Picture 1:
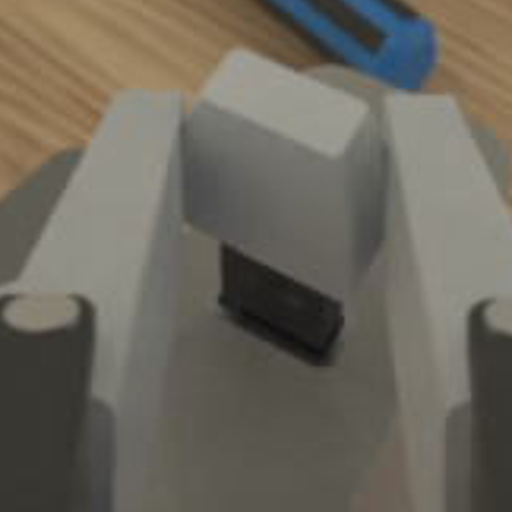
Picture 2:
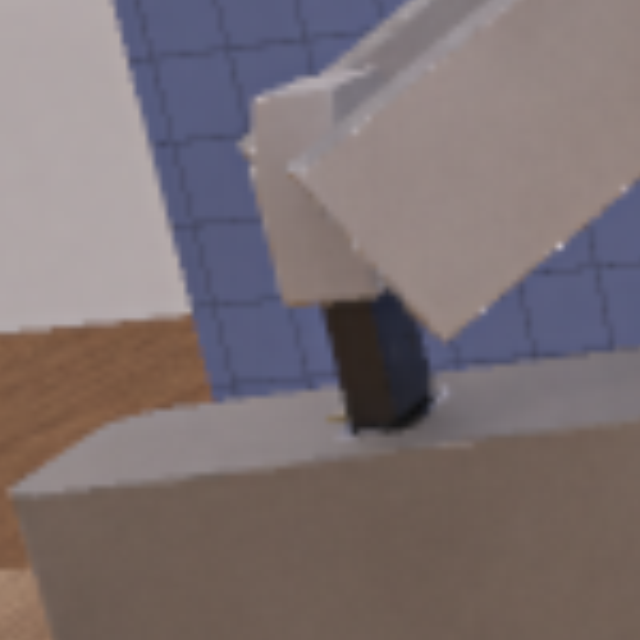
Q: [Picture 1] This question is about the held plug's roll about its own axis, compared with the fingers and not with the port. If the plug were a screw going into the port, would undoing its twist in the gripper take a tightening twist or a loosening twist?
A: It would take a loosening twist of 28 degrees.
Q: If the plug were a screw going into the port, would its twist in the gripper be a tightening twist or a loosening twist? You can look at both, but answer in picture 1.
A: It would be a tightening twist of 28 degrees.
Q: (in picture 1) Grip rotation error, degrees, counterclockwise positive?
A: -28°
